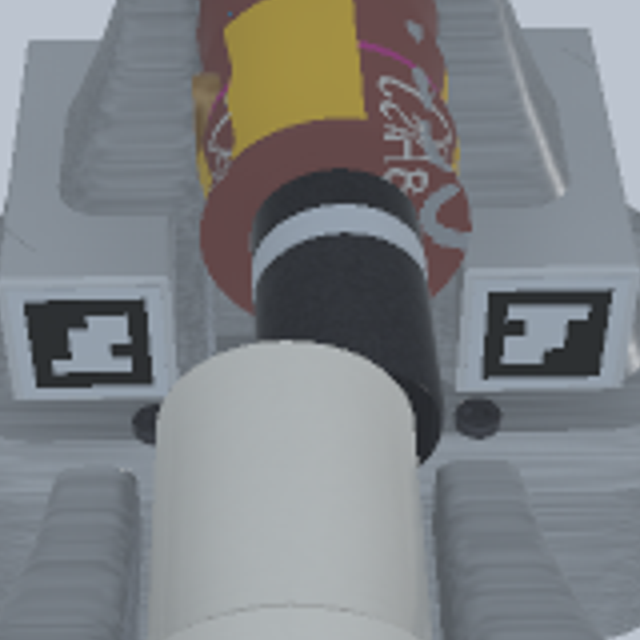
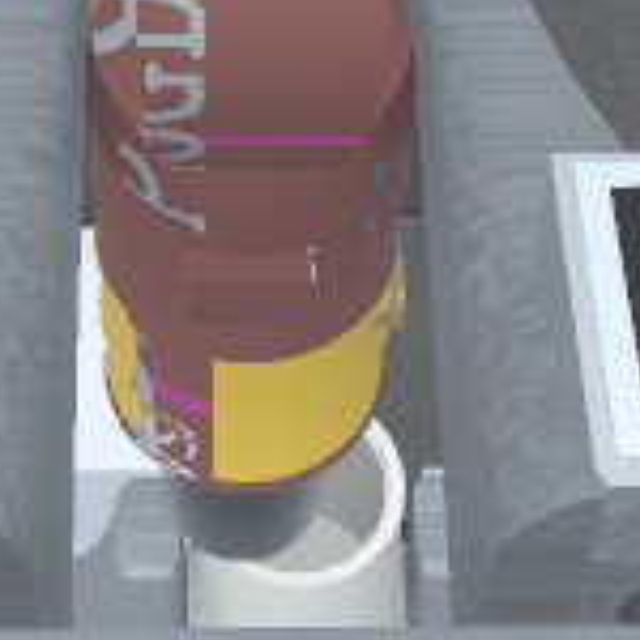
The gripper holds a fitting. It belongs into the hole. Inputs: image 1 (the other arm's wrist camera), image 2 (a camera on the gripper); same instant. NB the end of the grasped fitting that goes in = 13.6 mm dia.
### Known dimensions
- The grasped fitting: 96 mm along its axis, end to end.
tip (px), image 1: (352,431)
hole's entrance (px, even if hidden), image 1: (285,433)
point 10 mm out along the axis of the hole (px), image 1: (283,335)
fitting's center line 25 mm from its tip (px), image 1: (332,206)
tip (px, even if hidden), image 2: (240,488)
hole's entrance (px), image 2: (297,482)
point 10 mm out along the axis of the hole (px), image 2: (297,426)
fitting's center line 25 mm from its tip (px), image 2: (244,338)
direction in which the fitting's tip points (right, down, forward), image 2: [0.01, 0.69, 0.73]
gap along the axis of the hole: 0.9 mm
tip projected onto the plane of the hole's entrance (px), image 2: (240,493)
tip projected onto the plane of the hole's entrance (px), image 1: (353,441)
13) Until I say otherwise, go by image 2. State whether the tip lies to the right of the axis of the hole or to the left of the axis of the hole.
left
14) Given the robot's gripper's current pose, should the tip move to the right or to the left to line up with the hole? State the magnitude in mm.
right, 4.9 mm
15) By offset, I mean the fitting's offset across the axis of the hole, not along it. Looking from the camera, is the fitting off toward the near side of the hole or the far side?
Near side
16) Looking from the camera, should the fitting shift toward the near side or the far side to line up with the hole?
Far side
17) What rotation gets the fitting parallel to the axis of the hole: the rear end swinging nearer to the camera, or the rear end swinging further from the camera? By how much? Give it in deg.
0 degrees
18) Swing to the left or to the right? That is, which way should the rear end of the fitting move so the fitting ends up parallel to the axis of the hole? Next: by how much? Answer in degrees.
left, 2 degrees
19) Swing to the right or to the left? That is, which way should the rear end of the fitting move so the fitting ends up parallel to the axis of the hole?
left
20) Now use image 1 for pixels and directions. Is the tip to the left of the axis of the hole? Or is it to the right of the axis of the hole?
right
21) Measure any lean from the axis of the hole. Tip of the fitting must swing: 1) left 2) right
1
